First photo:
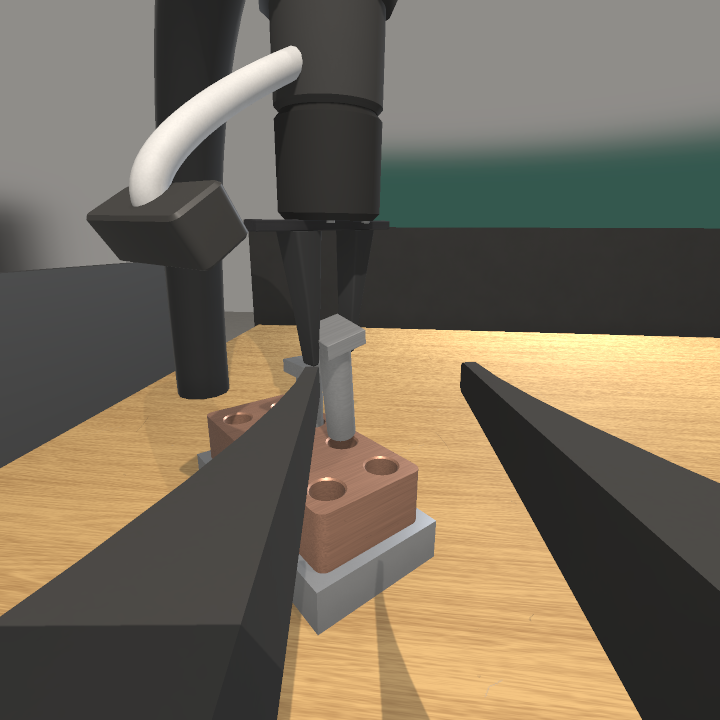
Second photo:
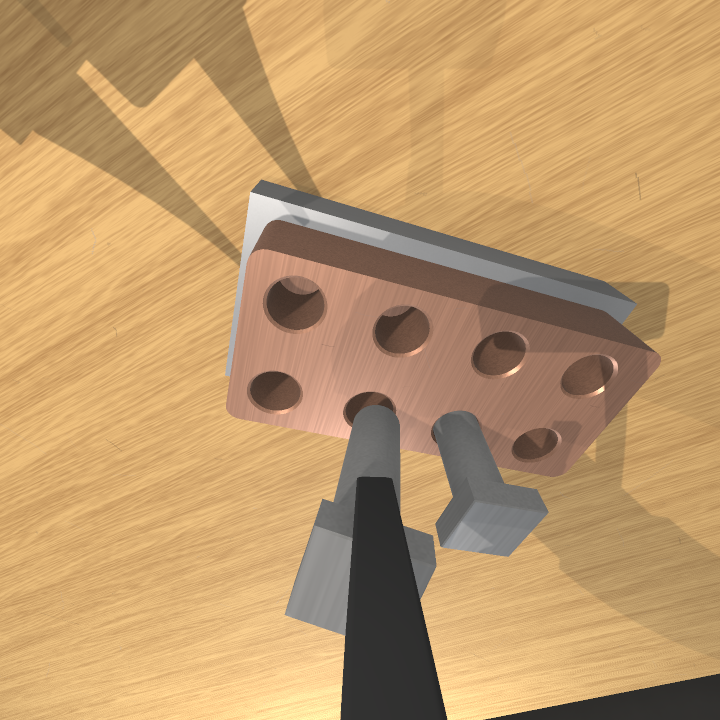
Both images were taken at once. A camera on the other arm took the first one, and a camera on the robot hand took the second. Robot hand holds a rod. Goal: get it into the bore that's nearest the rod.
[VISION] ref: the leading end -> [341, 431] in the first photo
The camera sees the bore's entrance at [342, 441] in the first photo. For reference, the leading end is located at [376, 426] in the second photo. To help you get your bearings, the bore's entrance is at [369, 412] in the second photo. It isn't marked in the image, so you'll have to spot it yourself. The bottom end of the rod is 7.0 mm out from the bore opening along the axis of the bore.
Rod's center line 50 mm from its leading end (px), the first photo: [337, 381]
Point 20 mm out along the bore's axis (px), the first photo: [341, 418]
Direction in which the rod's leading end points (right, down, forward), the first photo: [0.04, 0.82, 0.57]
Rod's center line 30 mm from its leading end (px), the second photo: [372, 459]
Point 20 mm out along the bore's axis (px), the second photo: [372, 441]
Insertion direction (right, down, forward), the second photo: [-0.03, -0.56, 0.83]
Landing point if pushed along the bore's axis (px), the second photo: [375, 416]
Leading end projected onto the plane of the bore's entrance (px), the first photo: [341, 439]
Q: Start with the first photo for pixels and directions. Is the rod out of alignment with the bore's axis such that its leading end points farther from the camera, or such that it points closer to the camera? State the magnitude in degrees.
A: Farther, 18.3 degrees
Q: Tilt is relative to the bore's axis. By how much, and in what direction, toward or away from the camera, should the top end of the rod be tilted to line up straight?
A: 18.3° away from the camera
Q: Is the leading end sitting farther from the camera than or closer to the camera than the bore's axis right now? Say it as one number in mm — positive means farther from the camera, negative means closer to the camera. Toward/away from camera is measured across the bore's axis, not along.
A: 4.0
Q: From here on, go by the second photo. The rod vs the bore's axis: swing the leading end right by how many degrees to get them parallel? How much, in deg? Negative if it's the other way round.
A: -6.4
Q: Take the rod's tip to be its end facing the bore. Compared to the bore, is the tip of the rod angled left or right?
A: Right.
